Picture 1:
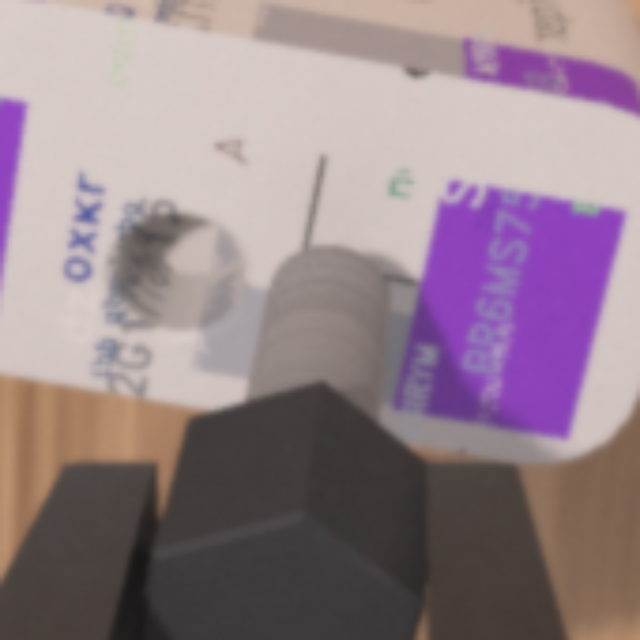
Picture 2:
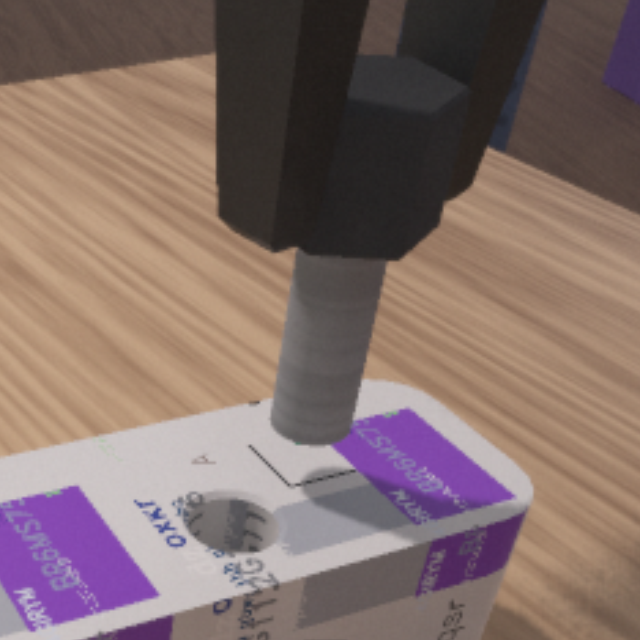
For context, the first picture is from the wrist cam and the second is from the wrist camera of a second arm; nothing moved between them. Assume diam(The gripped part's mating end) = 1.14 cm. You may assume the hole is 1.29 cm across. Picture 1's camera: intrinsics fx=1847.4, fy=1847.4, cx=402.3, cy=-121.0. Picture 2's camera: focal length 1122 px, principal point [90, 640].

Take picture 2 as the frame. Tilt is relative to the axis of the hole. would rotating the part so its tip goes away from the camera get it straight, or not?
no

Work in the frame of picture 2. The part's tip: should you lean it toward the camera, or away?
toward

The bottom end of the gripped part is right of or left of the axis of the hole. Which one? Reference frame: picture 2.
Right

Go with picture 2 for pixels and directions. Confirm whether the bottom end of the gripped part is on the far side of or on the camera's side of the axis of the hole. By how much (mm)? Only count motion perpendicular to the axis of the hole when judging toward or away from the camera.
13 mm to the far side
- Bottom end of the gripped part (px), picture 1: [330, 299]
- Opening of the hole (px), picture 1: [178, 277]
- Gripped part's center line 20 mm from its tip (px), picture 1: [309, 427]
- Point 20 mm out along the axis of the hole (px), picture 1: [149, 392]
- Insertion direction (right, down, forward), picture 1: [0.01, -0.30, 0.95]
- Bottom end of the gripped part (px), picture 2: [310, 422]
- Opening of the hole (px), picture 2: [234, 520]
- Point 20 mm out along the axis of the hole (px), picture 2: [254, 393]
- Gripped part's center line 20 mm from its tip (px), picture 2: [335, 290]
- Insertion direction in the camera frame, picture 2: [-0.04, 0.73, 0.68]
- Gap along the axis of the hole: 9 mm
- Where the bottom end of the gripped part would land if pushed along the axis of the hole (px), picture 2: [299, 475]
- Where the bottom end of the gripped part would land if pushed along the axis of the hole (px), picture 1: [334, 251]
